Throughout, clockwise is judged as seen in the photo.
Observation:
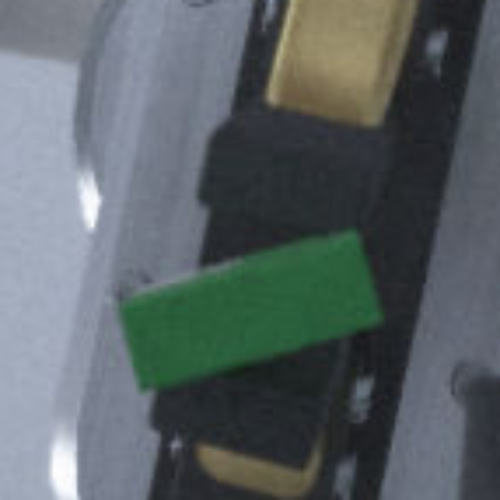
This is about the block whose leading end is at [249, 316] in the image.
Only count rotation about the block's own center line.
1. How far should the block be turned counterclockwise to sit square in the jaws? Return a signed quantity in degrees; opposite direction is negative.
-29

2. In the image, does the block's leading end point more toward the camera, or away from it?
toward

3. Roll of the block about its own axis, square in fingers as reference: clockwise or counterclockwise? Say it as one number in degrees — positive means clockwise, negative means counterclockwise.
-29
